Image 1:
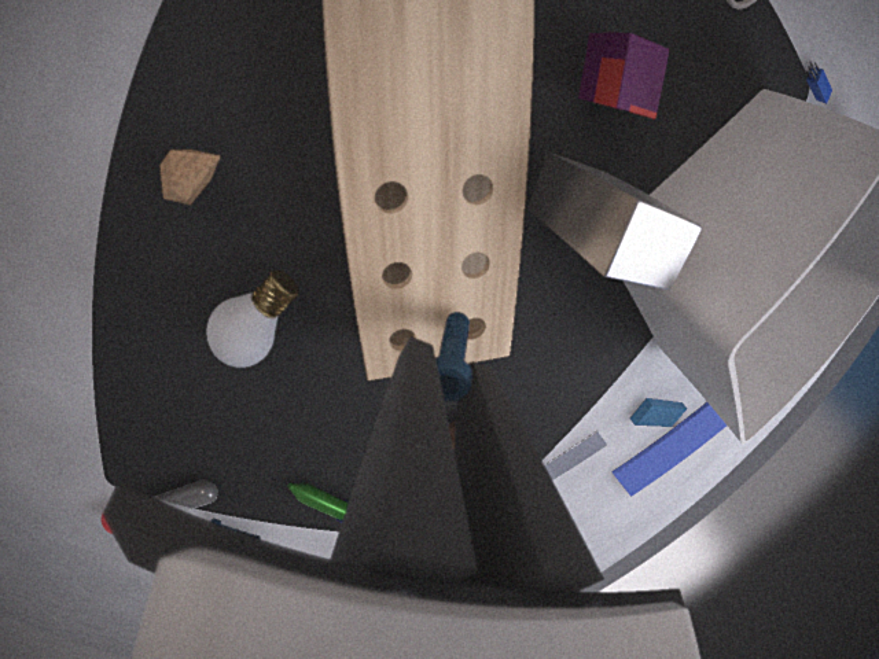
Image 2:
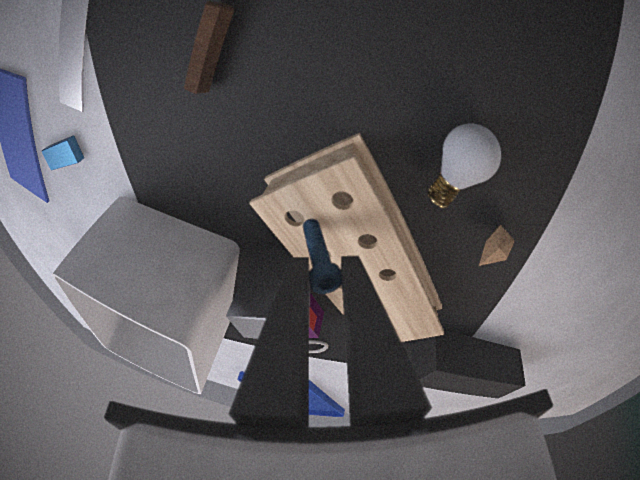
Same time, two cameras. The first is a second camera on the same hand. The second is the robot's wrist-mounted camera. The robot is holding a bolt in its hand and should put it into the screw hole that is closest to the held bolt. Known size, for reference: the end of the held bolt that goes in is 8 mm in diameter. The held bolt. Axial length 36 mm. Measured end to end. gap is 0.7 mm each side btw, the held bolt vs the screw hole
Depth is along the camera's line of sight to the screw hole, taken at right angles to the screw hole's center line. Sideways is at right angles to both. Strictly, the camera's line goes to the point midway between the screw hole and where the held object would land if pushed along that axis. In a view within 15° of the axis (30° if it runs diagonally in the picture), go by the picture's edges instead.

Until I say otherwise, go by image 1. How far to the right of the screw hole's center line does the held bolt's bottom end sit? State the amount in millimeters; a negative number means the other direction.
-3.6
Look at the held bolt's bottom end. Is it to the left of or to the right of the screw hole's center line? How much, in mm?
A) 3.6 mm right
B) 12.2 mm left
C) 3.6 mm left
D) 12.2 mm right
C
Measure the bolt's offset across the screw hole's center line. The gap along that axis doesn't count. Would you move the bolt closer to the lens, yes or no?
No
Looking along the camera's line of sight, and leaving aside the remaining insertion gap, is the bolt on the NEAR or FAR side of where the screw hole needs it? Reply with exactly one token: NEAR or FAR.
NEAR
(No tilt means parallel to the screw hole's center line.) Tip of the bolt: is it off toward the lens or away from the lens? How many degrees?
Away from the lens, 15.8°
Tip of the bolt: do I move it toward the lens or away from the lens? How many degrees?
Toward the lens, 15.8°
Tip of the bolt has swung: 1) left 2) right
2
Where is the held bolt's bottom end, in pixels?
(457, 321)
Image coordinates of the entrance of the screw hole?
(473, 328)
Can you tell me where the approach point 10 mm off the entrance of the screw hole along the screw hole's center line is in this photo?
(482, 346)
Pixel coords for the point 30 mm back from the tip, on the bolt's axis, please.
(449, 372)
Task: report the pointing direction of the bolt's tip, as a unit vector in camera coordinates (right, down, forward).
[0.12, -0.48, 0.87]
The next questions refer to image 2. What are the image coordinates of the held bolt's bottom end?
(310, 225)
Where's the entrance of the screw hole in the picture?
(294, 218)
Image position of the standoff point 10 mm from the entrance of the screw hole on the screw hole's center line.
(288, 233)
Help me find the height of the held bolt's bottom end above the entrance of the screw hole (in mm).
1.5 mm
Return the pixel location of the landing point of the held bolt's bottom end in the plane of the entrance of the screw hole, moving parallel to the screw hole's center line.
(311, 223)
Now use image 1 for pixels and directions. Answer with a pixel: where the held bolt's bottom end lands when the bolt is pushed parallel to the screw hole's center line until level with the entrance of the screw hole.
(456, 319)
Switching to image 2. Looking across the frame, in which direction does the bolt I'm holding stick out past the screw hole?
To the right.
